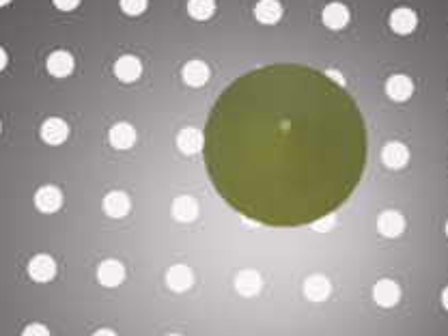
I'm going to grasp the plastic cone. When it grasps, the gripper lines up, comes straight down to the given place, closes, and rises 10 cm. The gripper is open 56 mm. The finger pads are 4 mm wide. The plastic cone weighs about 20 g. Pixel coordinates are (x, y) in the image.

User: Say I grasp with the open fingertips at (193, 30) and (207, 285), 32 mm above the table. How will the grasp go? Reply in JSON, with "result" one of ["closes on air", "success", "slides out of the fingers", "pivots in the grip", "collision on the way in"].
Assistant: {"result": "closes on air"}
